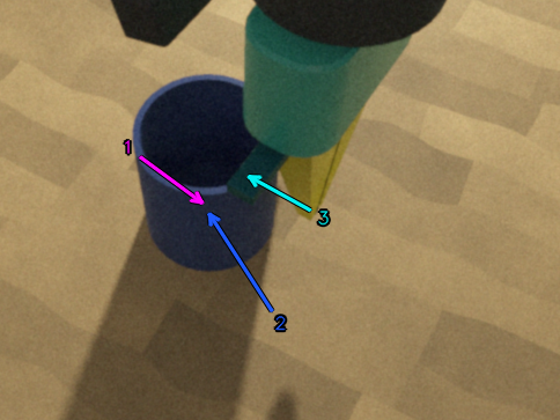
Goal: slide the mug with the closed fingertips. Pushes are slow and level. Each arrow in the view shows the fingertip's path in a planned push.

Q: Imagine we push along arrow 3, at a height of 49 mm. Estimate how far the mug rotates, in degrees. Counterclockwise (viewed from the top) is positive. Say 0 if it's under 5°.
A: 0
